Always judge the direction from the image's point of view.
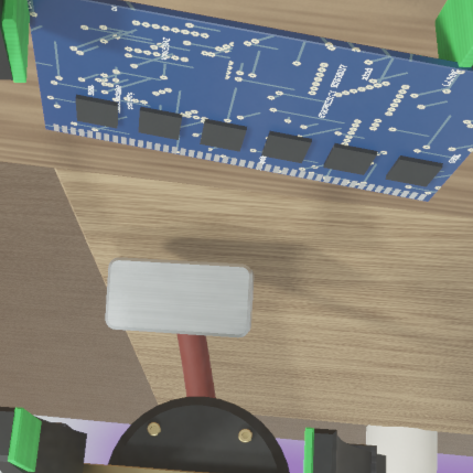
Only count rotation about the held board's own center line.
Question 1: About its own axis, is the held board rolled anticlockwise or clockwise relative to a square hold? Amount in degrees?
Clockwise, 10.6°

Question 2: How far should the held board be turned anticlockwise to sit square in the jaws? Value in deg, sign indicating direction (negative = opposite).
10.6
